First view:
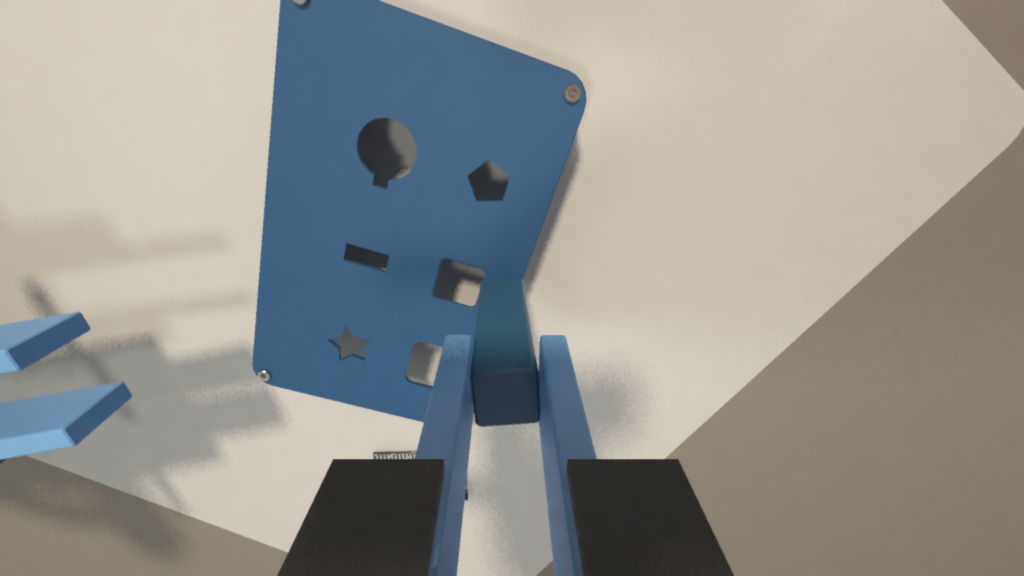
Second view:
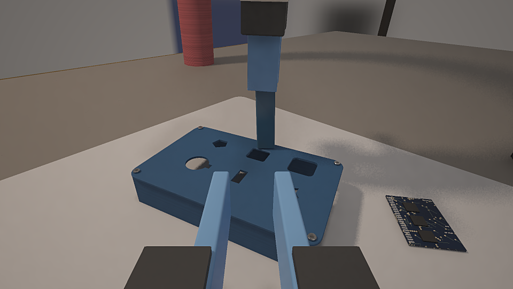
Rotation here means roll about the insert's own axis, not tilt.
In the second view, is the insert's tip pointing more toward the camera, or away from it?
away
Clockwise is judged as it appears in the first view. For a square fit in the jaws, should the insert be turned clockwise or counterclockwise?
clockwise
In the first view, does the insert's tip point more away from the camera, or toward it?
away
